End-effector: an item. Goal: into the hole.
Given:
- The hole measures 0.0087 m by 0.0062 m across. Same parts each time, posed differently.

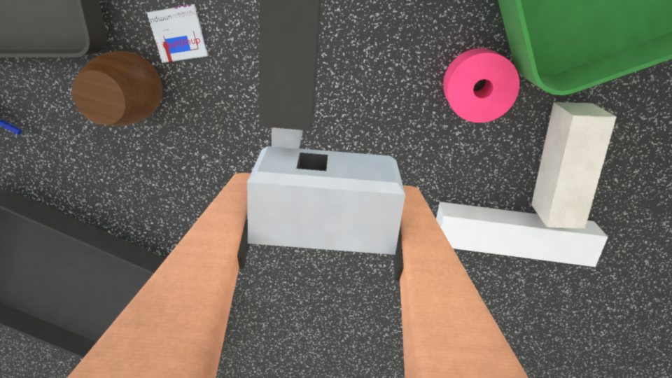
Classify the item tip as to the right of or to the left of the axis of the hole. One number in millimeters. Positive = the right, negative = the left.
-5.6
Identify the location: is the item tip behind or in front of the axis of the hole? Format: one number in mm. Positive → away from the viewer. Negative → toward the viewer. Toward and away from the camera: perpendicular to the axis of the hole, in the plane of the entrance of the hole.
6.8
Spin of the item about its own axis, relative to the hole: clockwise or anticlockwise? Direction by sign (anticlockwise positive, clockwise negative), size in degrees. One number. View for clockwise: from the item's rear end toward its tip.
0

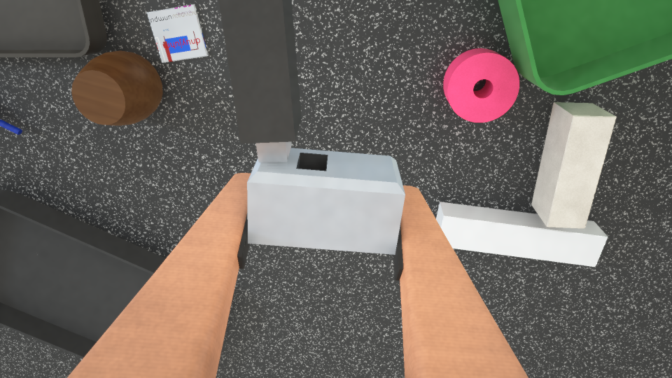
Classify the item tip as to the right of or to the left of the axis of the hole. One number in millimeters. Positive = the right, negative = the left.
-7.8
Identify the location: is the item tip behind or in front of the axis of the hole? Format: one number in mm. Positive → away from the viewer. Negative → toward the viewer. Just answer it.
1.1
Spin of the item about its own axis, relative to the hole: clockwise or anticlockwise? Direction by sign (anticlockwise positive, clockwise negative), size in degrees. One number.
0

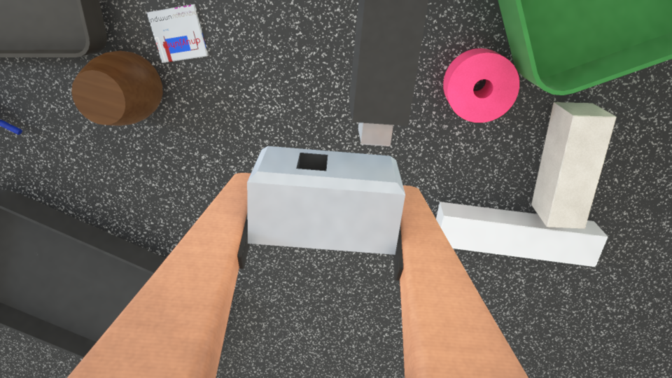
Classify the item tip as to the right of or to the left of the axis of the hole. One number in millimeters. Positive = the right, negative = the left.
12.2
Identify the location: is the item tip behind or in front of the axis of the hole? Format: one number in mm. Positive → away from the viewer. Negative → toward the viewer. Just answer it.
1.1
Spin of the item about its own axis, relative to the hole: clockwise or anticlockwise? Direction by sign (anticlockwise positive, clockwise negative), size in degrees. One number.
2

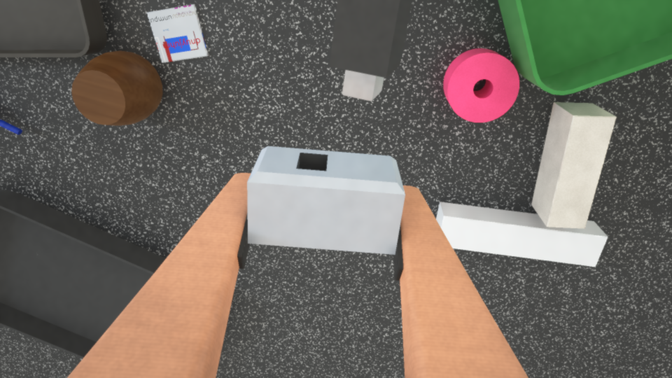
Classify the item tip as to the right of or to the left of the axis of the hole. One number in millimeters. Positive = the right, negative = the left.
8.9
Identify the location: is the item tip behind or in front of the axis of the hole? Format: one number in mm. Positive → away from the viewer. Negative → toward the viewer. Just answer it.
0.6
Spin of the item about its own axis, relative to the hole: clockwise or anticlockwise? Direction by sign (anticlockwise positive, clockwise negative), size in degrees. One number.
-17

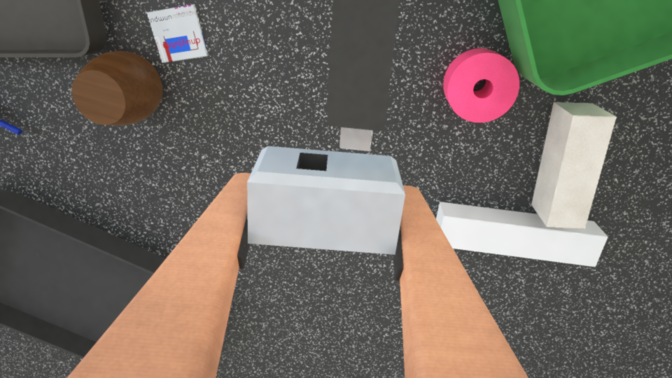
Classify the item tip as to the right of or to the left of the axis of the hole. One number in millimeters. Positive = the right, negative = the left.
8.7
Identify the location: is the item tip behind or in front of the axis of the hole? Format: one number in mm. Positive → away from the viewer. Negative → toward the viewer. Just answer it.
-1.9
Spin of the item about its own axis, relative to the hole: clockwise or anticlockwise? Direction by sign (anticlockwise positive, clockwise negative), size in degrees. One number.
-6

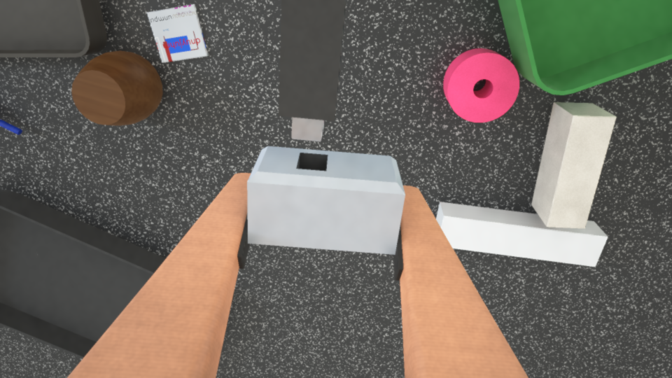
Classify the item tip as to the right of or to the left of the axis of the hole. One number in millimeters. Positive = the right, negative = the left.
-1.3
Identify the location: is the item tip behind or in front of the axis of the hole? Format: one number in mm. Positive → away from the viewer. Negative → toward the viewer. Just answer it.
0.6
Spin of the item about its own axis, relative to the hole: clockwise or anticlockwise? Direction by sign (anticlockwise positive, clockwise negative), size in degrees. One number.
-1

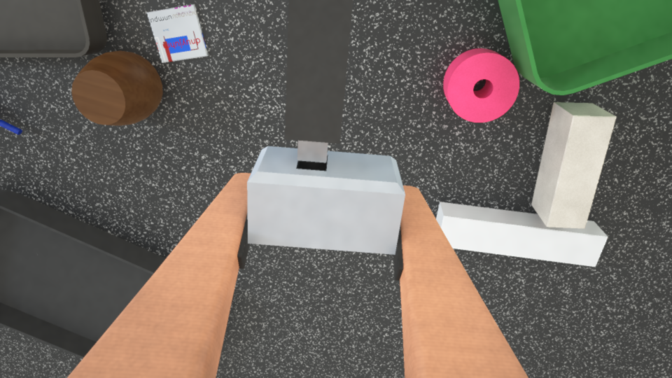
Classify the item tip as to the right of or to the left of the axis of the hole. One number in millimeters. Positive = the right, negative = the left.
0.0
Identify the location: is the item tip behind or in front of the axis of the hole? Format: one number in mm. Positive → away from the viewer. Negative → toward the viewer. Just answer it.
0.0
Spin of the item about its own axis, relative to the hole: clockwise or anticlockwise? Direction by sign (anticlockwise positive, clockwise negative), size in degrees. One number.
0

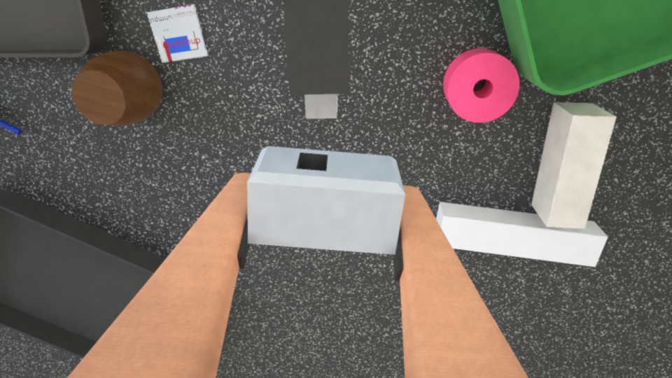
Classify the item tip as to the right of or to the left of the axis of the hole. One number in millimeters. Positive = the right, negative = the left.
1.3
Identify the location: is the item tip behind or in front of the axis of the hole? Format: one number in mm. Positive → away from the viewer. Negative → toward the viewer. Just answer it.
-1.1
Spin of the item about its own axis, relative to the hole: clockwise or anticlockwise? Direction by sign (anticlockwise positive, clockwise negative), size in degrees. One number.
0
